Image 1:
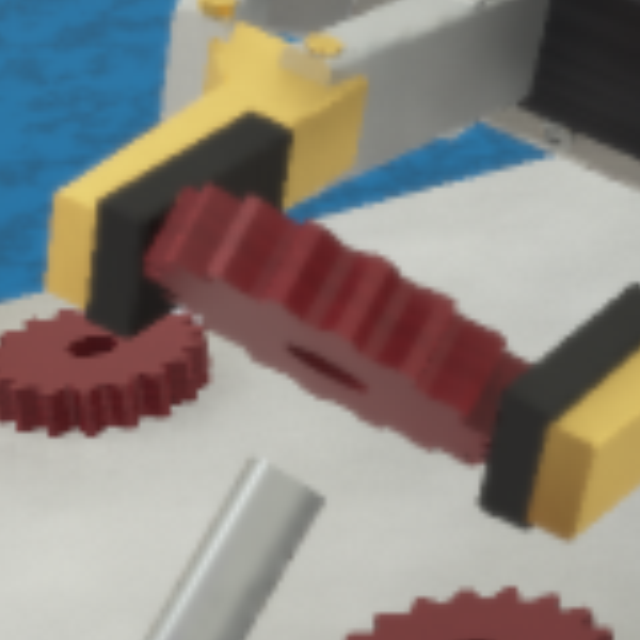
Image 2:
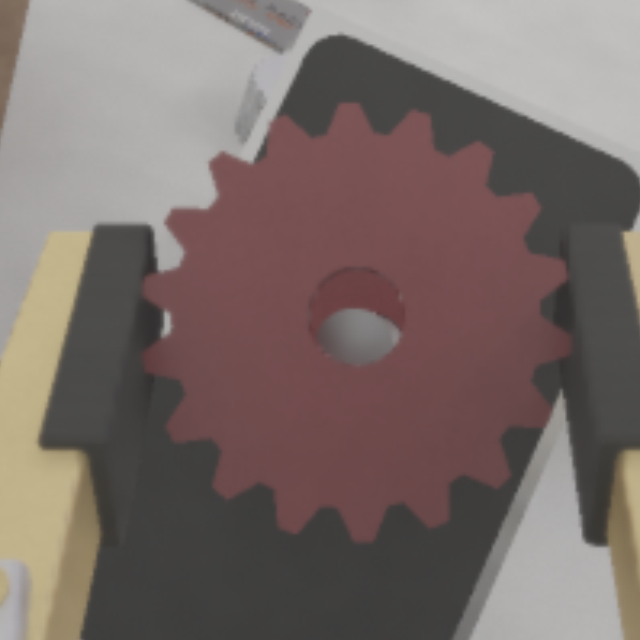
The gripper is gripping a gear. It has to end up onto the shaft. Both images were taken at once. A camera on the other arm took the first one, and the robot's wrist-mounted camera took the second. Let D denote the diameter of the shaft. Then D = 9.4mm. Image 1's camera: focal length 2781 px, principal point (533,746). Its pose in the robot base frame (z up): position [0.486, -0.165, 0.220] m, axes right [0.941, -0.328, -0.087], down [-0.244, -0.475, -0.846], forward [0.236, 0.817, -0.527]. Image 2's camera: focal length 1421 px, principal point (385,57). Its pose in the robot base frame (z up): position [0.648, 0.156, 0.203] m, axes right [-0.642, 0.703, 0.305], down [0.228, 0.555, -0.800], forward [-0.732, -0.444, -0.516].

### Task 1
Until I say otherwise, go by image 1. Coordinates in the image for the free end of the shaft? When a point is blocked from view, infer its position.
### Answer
(287,479)

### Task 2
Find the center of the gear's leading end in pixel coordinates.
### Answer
(326,368)

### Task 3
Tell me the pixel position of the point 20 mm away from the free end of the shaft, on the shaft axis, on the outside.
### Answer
(380,319)

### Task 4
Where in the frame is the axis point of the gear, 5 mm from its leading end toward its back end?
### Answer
(348,327)

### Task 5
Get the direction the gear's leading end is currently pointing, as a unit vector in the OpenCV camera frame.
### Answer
[-0.47, 0.88, -0.07]

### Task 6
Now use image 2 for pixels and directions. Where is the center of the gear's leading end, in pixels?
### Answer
(357,317)

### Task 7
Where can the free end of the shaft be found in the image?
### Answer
(353,349)

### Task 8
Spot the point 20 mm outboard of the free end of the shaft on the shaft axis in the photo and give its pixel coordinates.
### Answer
(343,351)

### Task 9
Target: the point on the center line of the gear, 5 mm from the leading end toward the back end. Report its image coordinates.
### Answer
(356,316)

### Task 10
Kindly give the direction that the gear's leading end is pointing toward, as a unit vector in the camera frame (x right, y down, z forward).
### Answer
[0.00, 0.20, 0.98]

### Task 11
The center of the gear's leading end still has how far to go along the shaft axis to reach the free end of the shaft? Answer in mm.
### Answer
12.0 mm

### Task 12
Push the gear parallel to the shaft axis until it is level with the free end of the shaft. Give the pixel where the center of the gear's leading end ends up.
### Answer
(362,318)

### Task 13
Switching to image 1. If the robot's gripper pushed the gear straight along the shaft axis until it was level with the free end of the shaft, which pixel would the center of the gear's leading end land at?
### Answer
(269,465)

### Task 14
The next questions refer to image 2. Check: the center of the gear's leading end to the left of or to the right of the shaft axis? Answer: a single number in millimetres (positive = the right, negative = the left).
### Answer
1.1

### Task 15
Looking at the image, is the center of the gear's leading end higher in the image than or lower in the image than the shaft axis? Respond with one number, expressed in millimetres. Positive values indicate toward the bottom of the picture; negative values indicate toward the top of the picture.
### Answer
-3.5

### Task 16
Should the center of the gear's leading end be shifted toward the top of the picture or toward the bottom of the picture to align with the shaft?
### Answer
Down

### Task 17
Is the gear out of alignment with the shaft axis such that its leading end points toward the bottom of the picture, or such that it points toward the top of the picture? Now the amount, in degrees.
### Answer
0°

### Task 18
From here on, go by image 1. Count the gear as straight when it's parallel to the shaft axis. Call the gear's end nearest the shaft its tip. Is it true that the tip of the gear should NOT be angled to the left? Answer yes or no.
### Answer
no

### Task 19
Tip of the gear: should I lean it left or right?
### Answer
Left.
